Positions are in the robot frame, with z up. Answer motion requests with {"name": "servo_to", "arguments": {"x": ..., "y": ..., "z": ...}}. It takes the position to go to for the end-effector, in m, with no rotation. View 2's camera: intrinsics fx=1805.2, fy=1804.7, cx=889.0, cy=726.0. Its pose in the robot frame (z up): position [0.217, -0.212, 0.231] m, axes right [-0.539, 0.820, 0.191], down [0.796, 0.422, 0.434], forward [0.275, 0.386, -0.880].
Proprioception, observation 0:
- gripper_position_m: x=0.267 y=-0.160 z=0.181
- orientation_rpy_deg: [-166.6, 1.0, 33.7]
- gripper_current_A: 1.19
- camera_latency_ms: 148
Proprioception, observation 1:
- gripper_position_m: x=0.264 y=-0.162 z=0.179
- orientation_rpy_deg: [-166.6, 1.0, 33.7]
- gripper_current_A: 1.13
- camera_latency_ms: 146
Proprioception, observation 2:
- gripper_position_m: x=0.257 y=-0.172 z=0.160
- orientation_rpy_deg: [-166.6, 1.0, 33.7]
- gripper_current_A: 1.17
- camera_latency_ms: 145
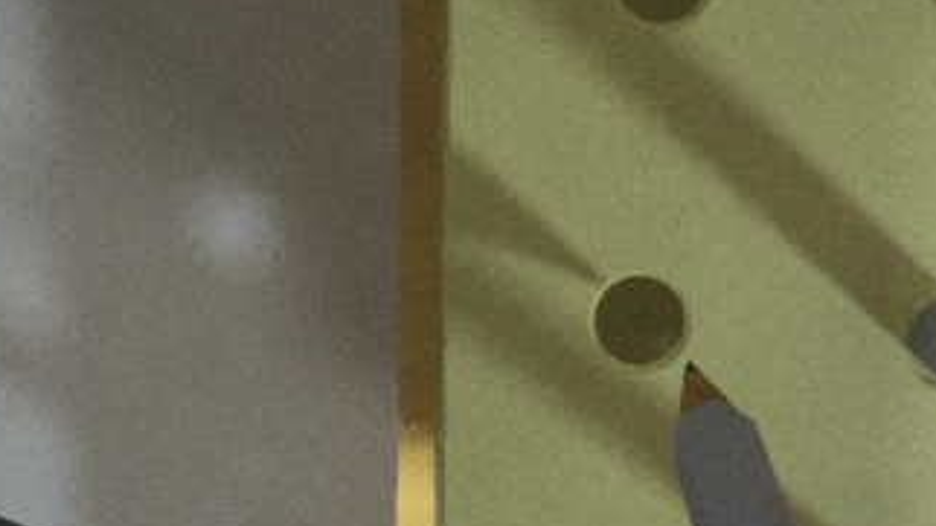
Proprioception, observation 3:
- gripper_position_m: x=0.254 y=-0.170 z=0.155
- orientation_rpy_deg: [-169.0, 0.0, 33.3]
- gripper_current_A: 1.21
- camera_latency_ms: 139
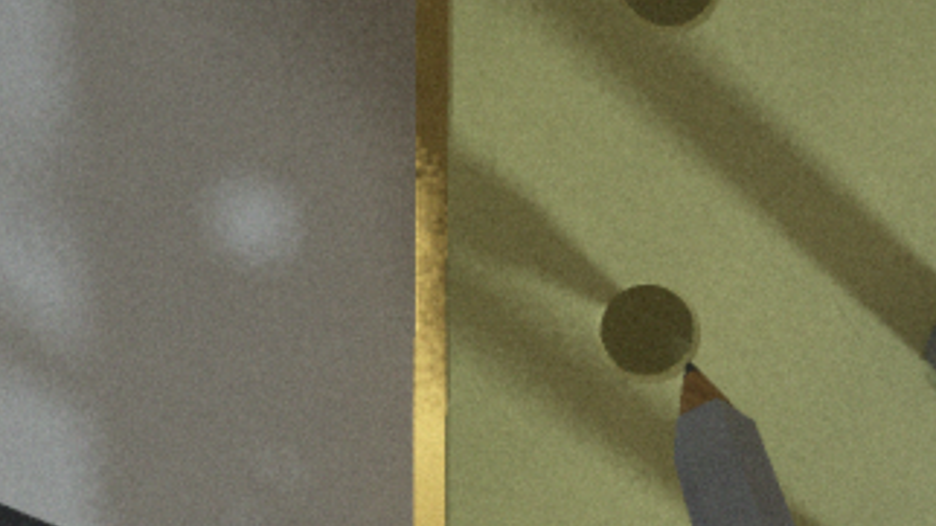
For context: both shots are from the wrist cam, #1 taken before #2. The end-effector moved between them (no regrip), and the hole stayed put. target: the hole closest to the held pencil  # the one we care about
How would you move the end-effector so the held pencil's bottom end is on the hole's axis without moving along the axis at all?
{"name": "servo_to", "arguments": {"x": 0.254, "y": -0.174, "z": 0.155}}
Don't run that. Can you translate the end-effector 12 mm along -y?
{"name": "servo_to", "arguments": {"x": 0.254, "y": -0.182, "z": 0.155}}
